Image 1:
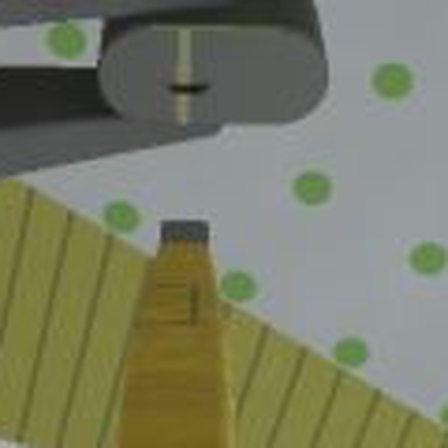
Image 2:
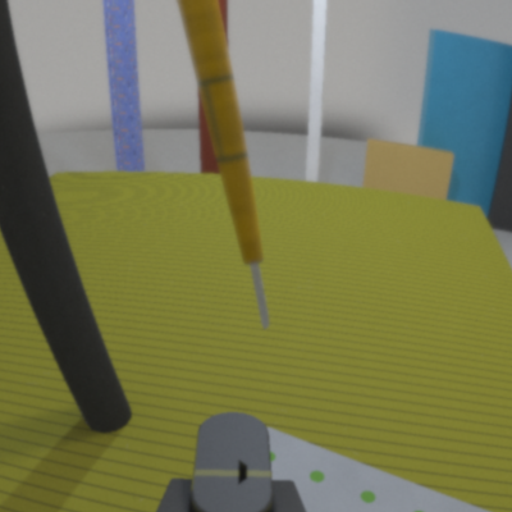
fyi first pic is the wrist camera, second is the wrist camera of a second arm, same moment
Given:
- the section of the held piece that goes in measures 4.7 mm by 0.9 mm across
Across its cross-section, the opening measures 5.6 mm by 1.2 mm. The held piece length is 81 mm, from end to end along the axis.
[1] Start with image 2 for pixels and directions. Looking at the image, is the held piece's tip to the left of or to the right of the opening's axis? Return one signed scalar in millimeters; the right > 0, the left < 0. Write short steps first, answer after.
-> Tip at [266, 323], opening at [242, 471]
Gap along the axis ≈ 25.5 mm
Pushed straight in, it lands at [257, 472]
Its miss has a component of 15.0 px to the right
Scale that way ≈ 6.43 px/mm
Offset = 15.0 / 6.43 = 2.3 mm
So: 2.3
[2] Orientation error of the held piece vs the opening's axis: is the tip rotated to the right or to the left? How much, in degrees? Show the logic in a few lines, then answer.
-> Tip at [266, 323]
30 mm back along its center line: [217, 84]
If it were straight, that would be at [276, 79]
The difference has a component of 58.9 px to the left
At about 9.24 px/mm, that's 58.9 / 9.24 = 6.4 mm
Its tail end leans asin(6.4 / 30) = 12° that way, so its tip points to the right
So: Right, 12°
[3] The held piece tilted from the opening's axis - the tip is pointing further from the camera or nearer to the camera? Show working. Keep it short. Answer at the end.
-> If it were straight, the held piece would be seen about 64° from end-on
It's seen about 63° from end-on
Its tail end leans 64 - 63 = 1° nearer to the camera, so its tip points further from the camera
So: Further
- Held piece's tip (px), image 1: [185, 222]
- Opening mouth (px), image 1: [187, 89]
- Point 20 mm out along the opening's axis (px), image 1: [187, 175]
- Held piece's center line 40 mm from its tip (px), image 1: [176, 394]
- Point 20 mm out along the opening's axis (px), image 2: [246, 359]
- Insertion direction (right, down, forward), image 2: [-0.02, 0.84, 0.54]
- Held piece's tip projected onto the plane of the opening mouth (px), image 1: [185, 107]
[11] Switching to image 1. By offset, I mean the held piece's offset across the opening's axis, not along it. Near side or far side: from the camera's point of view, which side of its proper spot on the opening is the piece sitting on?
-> Far side
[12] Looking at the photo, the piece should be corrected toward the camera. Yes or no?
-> Yes
